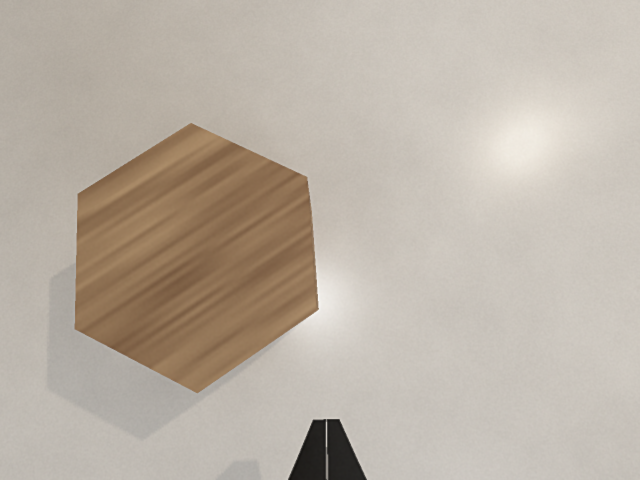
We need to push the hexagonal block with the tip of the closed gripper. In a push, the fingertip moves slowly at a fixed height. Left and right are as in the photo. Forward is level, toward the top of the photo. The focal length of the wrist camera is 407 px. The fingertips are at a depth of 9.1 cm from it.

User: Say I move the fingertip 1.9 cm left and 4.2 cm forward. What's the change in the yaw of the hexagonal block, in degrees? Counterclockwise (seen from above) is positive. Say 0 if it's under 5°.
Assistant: 22

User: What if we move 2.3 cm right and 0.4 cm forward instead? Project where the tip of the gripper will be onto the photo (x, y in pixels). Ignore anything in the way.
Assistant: (427, 427)

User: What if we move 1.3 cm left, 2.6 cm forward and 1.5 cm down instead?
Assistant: (276, 326)
